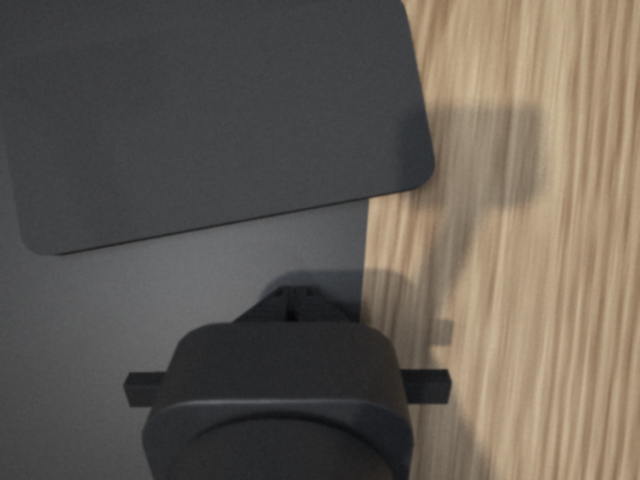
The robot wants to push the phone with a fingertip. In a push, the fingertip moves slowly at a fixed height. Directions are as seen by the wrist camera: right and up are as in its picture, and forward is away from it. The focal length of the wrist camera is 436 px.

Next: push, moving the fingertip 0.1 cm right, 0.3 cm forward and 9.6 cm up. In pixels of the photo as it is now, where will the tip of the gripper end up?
(298, 43)

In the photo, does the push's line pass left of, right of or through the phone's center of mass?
Right of it

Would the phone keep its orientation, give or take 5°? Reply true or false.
false
